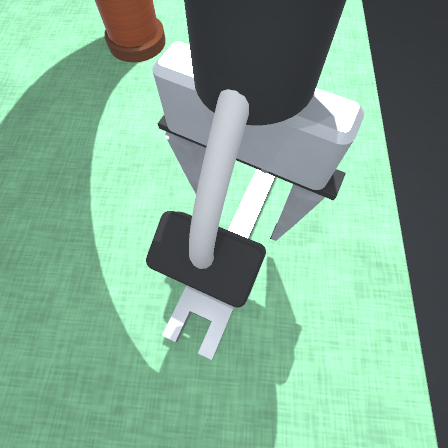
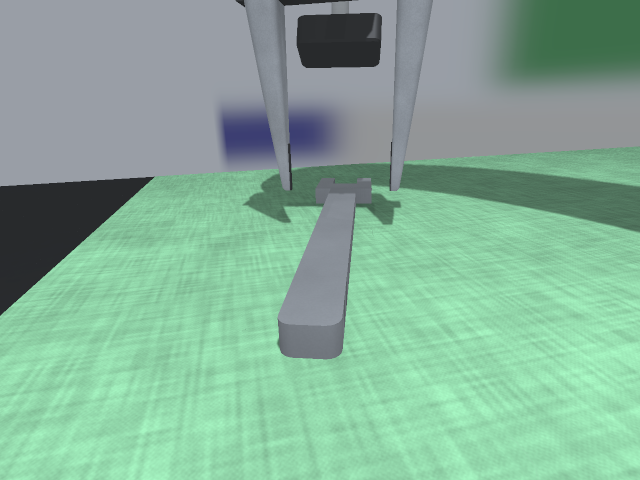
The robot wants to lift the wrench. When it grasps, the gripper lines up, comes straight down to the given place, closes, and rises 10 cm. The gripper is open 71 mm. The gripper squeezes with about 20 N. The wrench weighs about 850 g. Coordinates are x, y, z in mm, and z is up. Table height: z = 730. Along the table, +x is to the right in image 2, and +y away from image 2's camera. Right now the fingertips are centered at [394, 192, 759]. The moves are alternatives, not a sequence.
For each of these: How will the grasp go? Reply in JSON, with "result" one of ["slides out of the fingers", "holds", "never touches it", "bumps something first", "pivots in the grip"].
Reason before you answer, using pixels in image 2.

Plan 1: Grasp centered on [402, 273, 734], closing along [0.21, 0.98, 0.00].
Open fingertips: [337, 207] and [349, 190]
Their height above the table: 4 mm
Way in: a finger hits the wrench at [335, 196].
Answer: {"result": "bumps something first"}

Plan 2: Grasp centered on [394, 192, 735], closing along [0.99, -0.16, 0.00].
Open fingertips: [293, 220] and [388, 222]
Their height above the table: 5 mm
Way in: clear.
The fingers overlap it by 9 mm from their tips.
Width at the pads: 23 mm
Once gripped, the pads press on it head-on.
Weight: about 850 g
Center of mass: [337, 218], 2 mm horizontally from the middle of where it's gripped
The pads can hold that.
Answer: {"result": "holds"}

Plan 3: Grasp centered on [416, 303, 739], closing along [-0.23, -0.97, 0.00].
Open fingertips: [350, 193] and [360, 179]
Their height above the table: 9 mm
Way in: a finger hits the wrench at [348, 188].
Answer: {"result": "bumps something first"}

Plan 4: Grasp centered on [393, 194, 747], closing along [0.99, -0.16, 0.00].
Open fingertips: [291, 204] and [386, 205]
Their height above the table: 17 mm
Way in: clear.
Between the pads: nothing. They close 3 mm short of it.
Answer: {"result": "never touches it"}

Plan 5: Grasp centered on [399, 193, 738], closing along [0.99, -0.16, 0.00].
Open fingertips: [300, 217] and [395, 218]
Their height above the table: 8 mm
Way in: clear.
The fingers overlap it by 6 mm from their tips.
Width at the pads: 24 mm
Once gripped, the pads press on it head-on.
Weight: about 850 g
Center of mass: [337, 218], 0 mm horizontally from the middle of where it's gripped
The pads can hold that.
Answer: {"result": "holds"}
